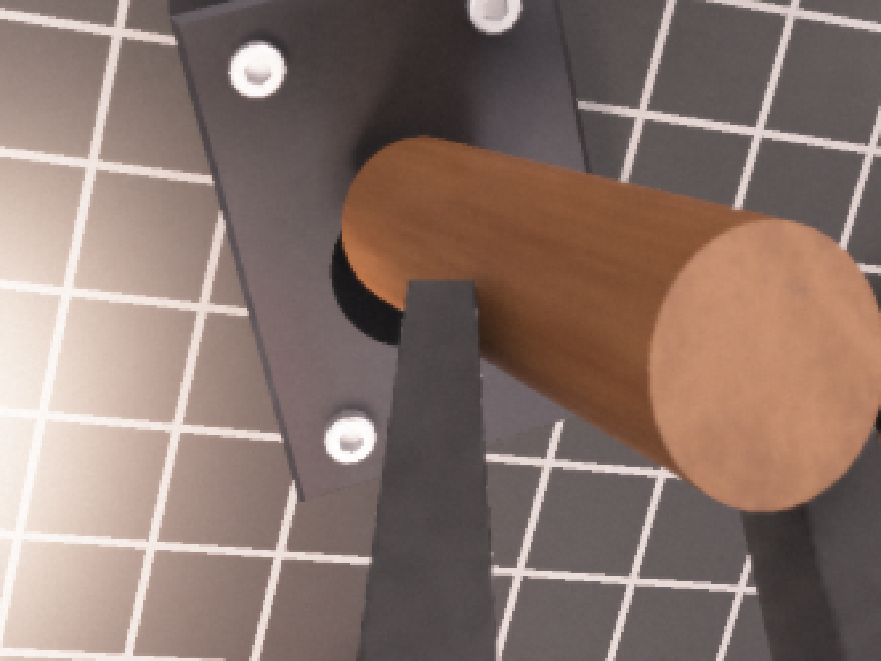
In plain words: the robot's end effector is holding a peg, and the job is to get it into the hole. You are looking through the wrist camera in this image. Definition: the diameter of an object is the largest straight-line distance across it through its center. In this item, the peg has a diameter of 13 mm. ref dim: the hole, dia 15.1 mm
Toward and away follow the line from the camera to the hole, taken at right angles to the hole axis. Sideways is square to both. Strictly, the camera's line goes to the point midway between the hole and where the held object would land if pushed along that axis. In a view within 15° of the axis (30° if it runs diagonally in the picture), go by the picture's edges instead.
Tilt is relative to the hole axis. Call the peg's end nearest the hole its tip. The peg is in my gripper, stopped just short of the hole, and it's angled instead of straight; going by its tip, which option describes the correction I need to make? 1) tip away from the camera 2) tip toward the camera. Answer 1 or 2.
2
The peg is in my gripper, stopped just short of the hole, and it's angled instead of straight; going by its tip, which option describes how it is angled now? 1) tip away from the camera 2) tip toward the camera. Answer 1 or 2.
1
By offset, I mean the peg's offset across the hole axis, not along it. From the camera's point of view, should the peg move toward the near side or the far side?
Toward the far side.
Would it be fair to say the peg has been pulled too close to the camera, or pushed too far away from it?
pulled
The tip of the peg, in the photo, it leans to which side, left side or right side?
left
